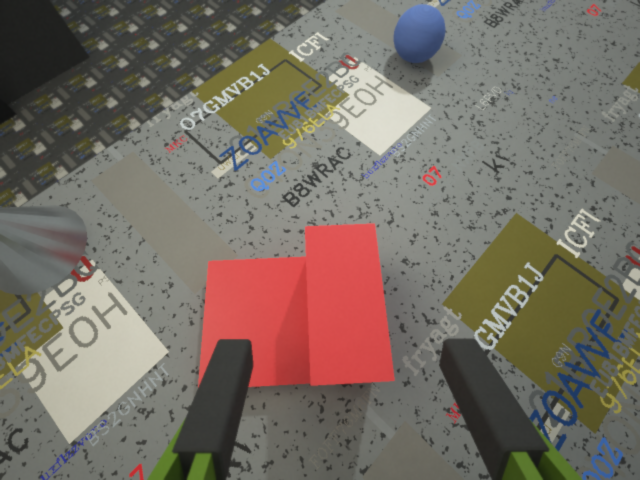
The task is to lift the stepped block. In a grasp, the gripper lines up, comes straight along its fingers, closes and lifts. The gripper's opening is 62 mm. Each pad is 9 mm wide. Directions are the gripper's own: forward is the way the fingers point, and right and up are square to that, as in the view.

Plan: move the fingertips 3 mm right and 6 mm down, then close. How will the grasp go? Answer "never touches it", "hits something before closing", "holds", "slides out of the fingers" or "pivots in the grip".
holds

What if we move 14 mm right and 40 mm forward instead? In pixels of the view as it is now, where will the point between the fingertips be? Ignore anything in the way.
(372, 290)

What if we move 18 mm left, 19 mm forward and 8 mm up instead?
(294, 299)

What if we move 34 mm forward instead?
(340, 296)

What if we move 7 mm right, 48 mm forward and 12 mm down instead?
(351, 302)

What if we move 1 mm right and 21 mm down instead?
(347, 400)

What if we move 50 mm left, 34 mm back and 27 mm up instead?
(118, 364)
